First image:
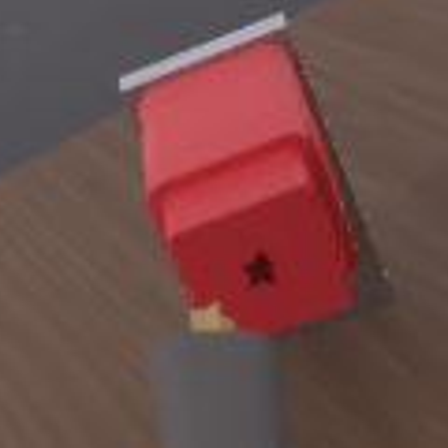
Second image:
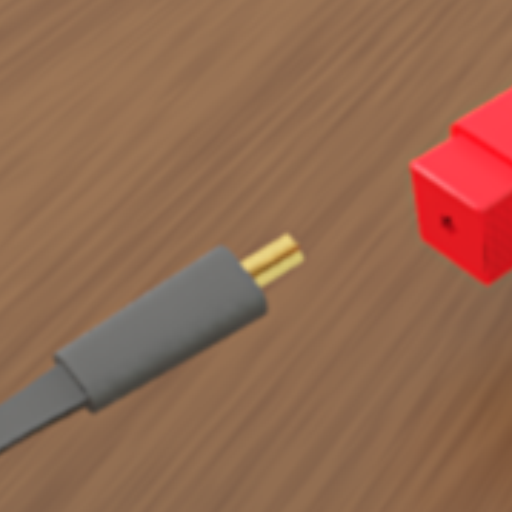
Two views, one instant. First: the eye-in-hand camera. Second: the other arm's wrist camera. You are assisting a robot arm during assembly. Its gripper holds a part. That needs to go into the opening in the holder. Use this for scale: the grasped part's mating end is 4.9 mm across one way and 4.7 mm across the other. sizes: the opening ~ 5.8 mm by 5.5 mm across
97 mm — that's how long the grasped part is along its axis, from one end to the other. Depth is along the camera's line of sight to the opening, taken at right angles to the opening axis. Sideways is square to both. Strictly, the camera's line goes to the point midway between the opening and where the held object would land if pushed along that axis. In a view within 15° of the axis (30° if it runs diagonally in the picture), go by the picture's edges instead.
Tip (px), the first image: (209, 320)
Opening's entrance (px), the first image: (262, 270)
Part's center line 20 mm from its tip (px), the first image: (222, 420)
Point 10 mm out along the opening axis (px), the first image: (269, 309)
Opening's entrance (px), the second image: (448, 225)
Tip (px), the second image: (294, 247)
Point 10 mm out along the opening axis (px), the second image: (403, 255)
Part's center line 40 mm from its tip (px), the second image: (67, 388)
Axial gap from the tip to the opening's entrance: 26.8 mm
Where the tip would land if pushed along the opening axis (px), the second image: (424, 167)
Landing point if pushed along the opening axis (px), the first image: (195, 214)
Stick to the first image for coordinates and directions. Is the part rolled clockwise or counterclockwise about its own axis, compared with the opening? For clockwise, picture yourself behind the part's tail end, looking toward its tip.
Clockwise
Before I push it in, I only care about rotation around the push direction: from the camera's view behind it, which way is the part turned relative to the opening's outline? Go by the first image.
Clockwise
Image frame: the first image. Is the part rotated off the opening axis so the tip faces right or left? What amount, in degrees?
0°
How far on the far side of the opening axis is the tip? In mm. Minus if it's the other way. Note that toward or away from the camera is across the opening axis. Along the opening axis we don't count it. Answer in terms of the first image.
-9.1
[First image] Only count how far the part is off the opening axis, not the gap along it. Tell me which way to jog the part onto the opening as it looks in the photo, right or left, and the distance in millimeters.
Right, 6.9 millimeters
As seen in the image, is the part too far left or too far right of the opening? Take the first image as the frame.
Too far left
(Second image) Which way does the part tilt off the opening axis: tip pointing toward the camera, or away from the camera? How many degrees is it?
0°
